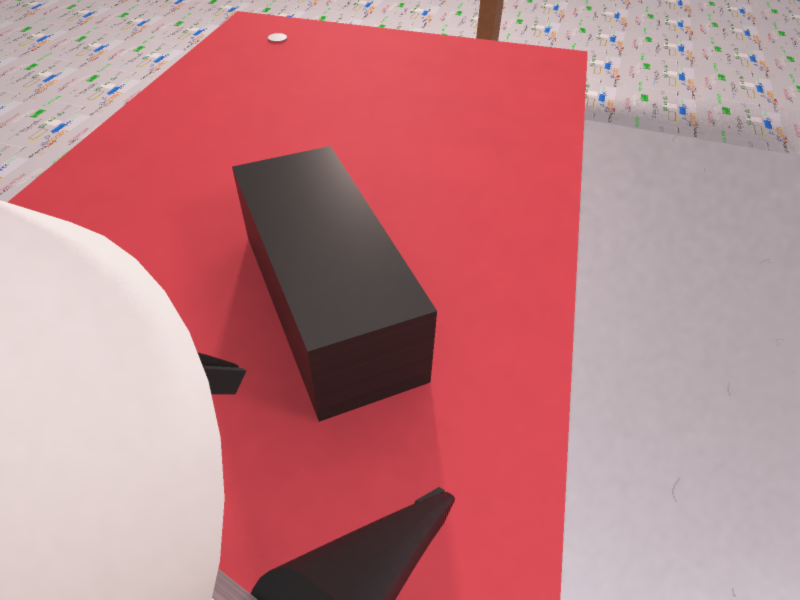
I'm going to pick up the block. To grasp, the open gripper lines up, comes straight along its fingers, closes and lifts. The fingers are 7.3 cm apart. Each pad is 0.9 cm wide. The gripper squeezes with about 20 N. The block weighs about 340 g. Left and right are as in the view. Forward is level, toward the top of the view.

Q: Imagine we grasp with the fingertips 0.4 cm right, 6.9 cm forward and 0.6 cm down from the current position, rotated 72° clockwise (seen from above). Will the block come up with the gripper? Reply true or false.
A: false
